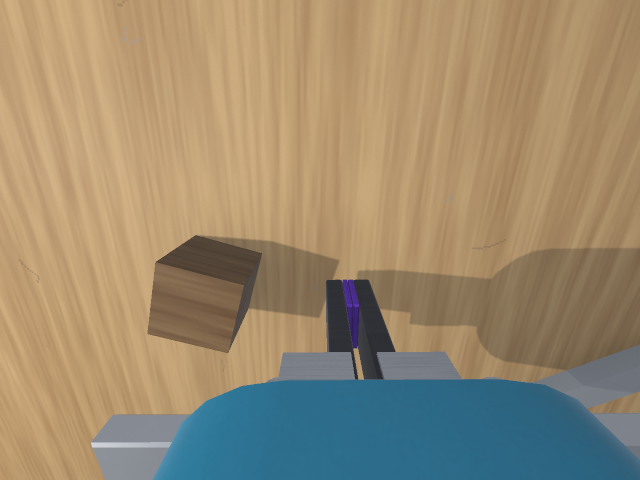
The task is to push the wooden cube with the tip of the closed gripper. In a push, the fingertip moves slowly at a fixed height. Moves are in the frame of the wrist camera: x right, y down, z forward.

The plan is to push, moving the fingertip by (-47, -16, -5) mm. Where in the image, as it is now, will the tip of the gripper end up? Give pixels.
(221, 259)

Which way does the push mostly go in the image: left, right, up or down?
left

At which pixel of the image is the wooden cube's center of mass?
(210, 289)

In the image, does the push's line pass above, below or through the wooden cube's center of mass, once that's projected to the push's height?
Above it

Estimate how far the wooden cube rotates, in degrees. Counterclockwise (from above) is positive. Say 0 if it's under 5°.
39
